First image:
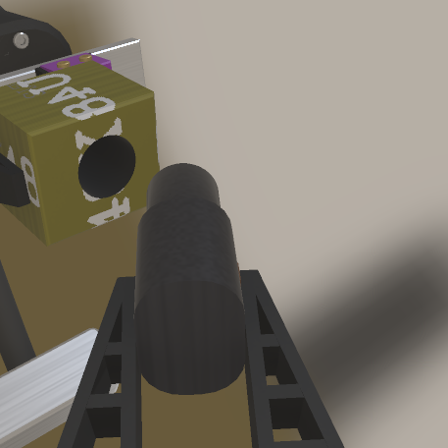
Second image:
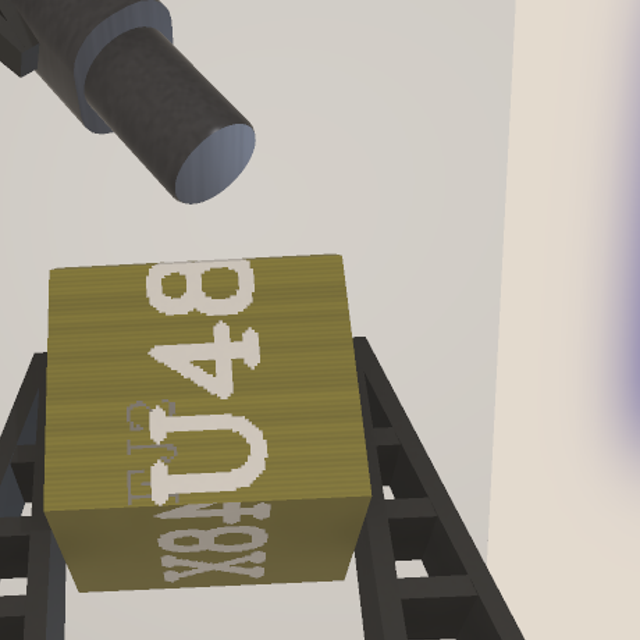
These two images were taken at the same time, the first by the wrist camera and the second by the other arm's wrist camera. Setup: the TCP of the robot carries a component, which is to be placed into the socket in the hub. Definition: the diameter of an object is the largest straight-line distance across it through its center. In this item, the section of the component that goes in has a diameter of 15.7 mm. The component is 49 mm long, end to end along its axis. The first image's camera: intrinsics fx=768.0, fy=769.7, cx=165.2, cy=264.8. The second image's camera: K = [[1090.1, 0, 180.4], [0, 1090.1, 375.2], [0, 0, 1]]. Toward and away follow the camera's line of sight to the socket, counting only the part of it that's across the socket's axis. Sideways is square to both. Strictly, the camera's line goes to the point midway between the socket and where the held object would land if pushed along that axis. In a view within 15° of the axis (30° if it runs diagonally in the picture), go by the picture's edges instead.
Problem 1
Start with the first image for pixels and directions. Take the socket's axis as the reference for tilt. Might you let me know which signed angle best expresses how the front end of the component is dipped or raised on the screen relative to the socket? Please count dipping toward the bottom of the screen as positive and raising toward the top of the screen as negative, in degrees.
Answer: -24.1°
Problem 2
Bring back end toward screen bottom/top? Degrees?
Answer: Toward screen top, 24.1°
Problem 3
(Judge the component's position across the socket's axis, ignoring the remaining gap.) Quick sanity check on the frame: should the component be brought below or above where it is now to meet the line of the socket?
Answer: Below
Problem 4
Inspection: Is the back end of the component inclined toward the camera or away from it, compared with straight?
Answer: The back end is inclined 24.8° toward the camera.
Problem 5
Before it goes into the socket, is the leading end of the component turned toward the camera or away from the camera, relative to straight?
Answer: away
